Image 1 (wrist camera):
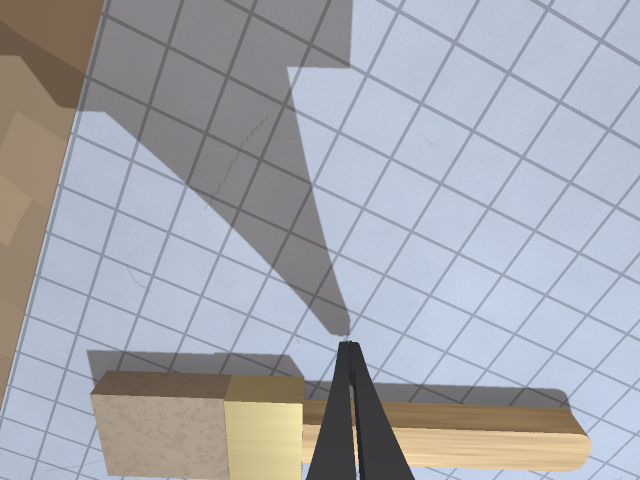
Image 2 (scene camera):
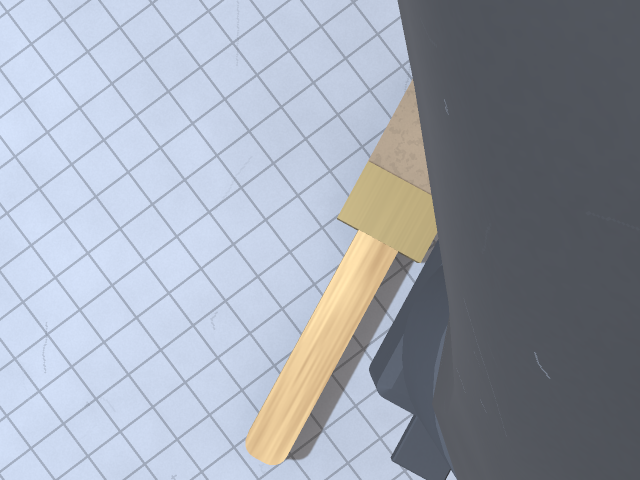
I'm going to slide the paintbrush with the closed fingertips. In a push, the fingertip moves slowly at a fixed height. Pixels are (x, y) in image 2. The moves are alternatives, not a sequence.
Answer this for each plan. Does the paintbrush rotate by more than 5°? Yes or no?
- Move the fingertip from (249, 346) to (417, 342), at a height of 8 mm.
Yes
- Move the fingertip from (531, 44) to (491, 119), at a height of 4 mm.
No
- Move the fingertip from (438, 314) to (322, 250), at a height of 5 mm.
Yes
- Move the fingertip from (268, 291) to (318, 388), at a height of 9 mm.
Yes
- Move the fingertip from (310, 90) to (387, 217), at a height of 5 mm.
Yes
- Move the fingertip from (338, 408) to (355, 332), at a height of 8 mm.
No
